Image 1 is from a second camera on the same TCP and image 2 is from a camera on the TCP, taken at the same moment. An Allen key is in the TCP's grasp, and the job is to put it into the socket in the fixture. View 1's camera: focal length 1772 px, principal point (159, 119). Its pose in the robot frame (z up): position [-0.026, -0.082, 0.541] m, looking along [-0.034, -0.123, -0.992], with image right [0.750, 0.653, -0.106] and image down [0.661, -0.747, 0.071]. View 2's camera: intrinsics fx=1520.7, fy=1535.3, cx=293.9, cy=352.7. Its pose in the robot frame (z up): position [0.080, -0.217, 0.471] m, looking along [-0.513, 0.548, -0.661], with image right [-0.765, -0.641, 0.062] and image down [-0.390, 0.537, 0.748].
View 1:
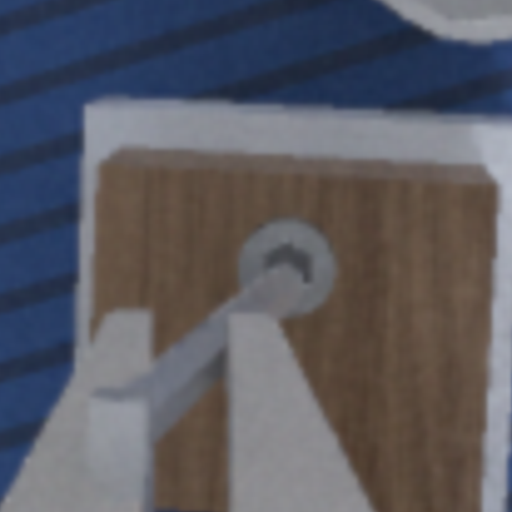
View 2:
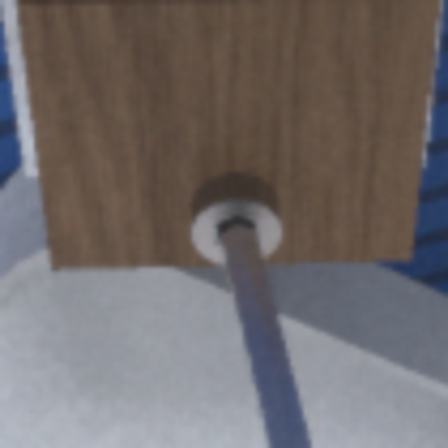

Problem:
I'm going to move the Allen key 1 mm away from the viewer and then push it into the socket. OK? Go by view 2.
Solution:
Not yet. Swing the Allen key's back end 8° to the left, pivoting on its leading end. Then make that move, and guide it straight in.
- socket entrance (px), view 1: (286, 269)
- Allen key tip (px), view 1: (284, 284)
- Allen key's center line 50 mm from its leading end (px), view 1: (191, 366)
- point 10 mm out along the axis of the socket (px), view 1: (283, 282)
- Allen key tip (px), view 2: (237, 238)
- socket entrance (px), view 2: (236, 233)
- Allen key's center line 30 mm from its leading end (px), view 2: (282, 419)
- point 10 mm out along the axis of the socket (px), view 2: (239, 289)
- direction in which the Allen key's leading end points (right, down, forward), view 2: [-0.20, -0.74, 0.65]
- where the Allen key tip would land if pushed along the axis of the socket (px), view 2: (237, 225)
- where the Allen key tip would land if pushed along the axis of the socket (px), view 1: (285, 281)
